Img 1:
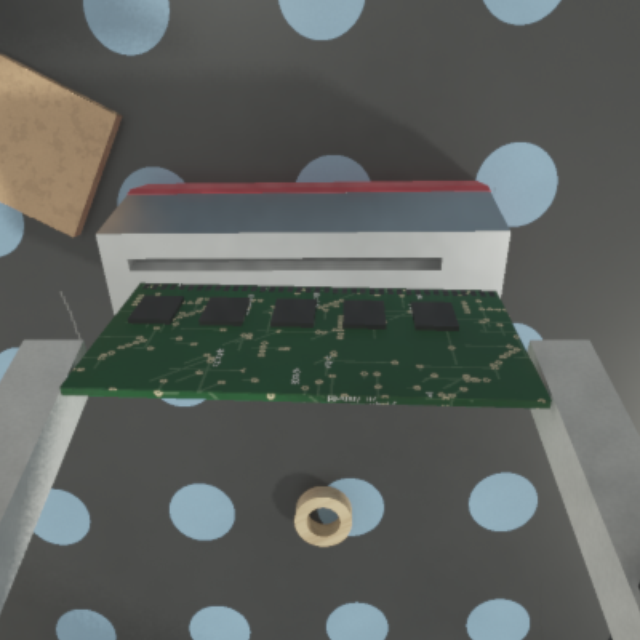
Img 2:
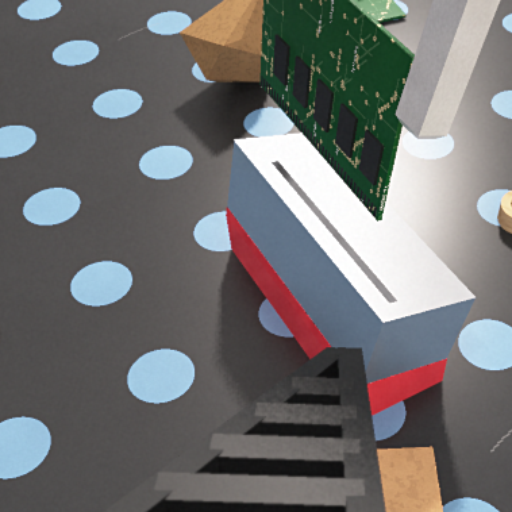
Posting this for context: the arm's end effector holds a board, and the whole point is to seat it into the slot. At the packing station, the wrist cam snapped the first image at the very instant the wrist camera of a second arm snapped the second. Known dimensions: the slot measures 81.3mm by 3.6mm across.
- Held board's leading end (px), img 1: (316,289)
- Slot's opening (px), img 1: (283,264)
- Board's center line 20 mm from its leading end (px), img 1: (311,327)
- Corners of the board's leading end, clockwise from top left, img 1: (148,282), (487,289), (486,296), (149,289)
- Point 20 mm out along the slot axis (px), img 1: (276,301)
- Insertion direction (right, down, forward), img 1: [0.04, -0.58, 0.82]
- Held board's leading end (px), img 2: (315,147)
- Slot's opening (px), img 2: (329,226)
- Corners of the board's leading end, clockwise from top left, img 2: (262,87), (266,87), (378,217), (374,218)
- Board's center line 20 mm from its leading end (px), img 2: (322,86)
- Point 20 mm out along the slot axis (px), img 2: (341,173)
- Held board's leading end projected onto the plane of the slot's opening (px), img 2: (302,211)
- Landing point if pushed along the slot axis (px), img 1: (320,245)

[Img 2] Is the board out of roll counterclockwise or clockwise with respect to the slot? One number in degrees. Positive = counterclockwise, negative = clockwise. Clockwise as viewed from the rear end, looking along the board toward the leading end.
-1.4

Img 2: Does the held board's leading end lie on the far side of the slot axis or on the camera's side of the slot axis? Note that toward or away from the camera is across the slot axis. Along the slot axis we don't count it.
Far side

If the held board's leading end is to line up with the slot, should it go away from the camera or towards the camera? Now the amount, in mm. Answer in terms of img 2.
5 mm towards

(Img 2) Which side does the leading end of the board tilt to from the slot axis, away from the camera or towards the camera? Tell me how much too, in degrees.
3.6° away

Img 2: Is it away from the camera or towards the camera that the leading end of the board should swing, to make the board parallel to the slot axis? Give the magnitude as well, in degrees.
3.6° towards

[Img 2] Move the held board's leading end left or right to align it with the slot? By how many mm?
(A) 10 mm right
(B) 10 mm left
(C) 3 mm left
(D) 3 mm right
A

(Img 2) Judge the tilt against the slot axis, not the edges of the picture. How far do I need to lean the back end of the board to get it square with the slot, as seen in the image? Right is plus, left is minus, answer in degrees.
4.4°

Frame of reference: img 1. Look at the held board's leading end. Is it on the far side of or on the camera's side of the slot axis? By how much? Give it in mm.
7 mm to the camera's side

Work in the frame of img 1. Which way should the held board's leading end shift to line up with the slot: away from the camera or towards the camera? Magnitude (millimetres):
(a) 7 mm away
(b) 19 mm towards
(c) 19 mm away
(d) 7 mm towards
a
